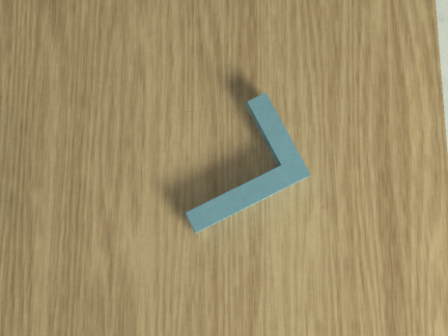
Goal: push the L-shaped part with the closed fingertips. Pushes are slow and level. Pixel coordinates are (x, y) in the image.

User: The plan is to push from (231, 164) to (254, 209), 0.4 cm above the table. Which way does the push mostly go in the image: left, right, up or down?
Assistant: down

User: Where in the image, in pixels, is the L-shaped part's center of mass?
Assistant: (256, 170)

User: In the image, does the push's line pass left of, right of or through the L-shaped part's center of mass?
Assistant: Left of it

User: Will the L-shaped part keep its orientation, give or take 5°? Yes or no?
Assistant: No
